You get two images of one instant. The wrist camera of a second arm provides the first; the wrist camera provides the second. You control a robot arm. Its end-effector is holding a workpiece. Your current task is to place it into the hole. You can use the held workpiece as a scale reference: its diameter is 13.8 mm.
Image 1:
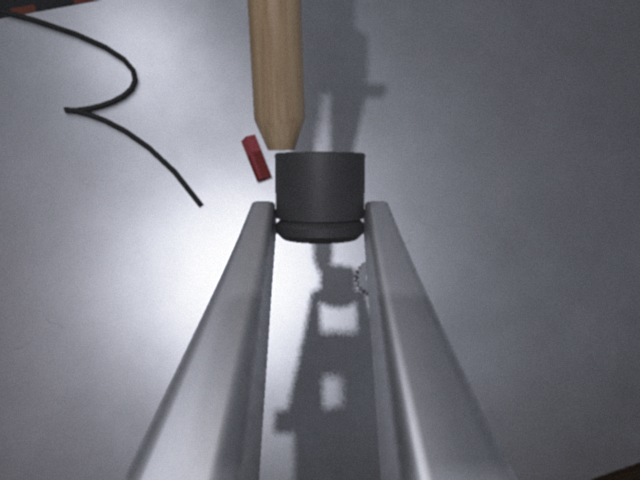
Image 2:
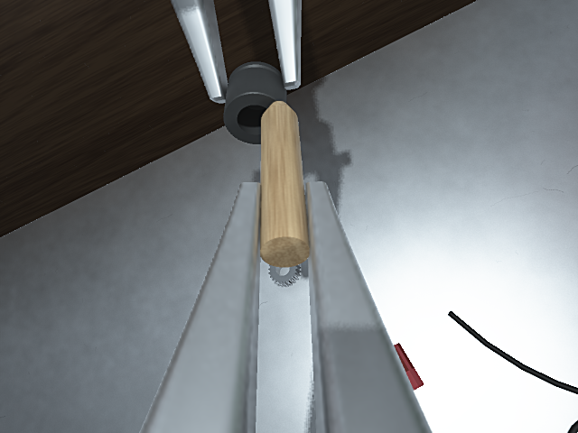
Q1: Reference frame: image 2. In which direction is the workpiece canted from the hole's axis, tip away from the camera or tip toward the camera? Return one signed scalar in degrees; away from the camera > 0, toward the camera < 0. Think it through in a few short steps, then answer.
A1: If it were straight, the workpiece would be seen about 35° from end-on
It's seen about 33° from end-on
Its rear end leans 35 - 33 = 2° toward the camera, so its tip points away from the camera
Final answer: 2
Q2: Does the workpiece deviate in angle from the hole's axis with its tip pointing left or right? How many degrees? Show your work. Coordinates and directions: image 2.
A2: Tip at [279, 109]
50 mm back along its center line: [282, 201]
If it were straight, that would be at [279, 205]
The difference has a component of 3.4 px right
At about 3.25 px/mm, that's 3.4 / 3.25 = 1.0 mm
Its rear end leans asin(1.0 / 50) = 1° that way, so its tip points left
Final answer: 1 degree left
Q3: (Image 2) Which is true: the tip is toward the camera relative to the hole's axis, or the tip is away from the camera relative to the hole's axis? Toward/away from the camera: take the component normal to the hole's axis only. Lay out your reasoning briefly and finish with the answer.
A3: Image 2: tip at [279, 109], hole at [255, 120]
Image 1: tip at [281, 150], hole at [320, 153]
Let g be the gap along the axis, d the offset away from image 2's camera, and s the offset to the right in image 2
s ≈ 9.2 mm
In image 2 it looks -5.0 mm out along the axis: 0.6 g + 0.8 d - 0.04 s = -5.0
In image 1 it looks 0.8 mm out along the axis: 1.0 g - 0.03 d - 0.01 s = 0.8
Solving: g = 0.7 mm, d = -6.3 mm
Final answer: Toward
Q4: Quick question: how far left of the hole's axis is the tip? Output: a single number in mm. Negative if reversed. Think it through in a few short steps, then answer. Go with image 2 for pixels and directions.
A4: Tip at [279, 109], hole at [255, 120]
Gap along the axis ≈ 0.7 mm
Pushed straight in, it lands at [279, 107]
Its miss has a component of 23.4 px right
Scale that way ≈ 2.55 px/mm
Offset = 23.4 / 2.55 = 9.2 mm
Final answer: -9.2
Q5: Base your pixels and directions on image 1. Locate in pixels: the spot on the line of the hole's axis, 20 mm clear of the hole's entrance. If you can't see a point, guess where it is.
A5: [320, 79]
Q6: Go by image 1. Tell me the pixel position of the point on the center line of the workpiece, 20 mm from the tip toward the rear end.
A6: [277, 73]
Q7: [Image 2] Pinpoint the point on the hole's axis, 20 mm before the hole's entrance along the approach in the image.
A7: [253, 153]
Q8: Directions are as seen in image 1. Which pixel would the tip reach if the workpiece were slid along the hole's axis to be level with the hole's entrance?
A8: [281, 152]
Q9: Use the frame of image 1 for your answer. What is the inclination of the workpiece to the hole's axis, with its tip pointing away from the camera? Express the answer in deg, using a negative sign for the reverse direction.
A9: 2
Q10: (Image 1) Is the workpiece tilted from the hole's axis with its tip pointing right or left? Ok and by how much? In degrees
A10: 2 degrees right
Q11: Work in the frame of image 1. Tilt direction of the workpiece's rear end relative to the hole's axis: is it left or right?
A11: Left
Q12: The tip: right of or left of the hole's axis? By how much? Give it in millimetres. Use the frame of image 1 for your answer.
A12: 10.7 mm left
